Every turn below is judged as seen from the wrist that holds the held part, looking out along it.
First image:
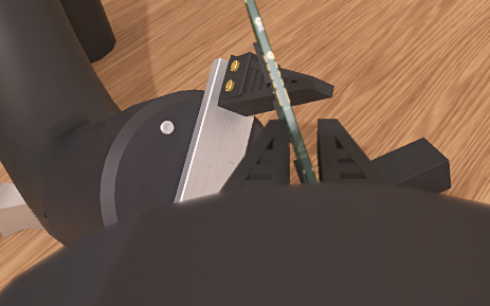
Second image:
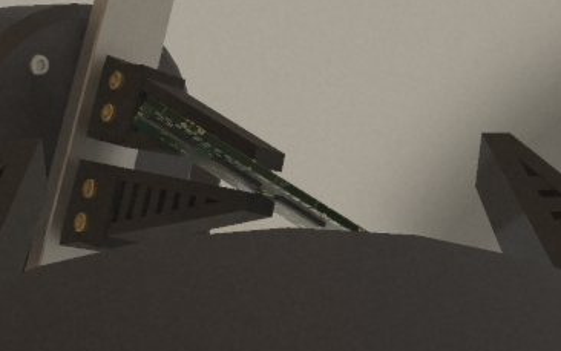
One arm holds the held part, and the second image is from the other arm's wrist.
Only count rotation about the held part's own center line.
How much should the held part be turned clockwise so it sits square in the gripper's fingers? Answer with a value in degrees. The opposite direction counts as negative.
18
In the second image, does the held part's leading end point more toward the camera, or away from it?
Toward
